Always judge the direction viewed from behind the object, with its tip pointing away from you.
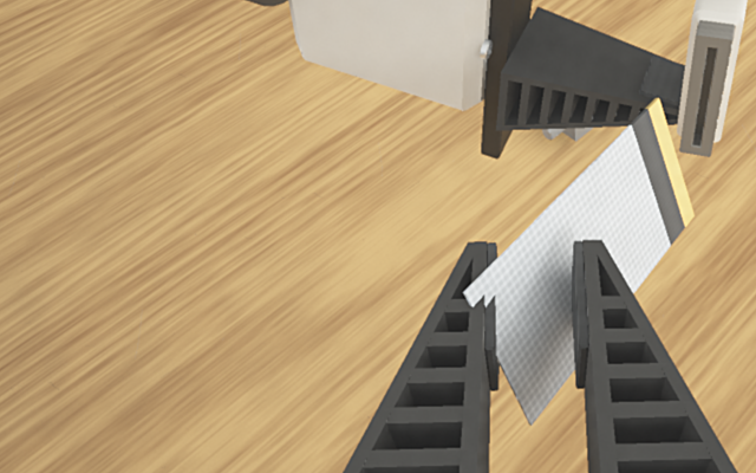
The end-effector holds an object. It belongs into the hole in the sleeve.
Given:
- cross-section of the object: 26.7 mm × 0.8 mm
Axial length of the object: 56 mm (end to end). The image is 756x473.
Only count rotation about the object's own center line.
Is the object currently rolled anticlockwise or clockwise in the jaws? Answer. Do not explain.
Anticlockwise
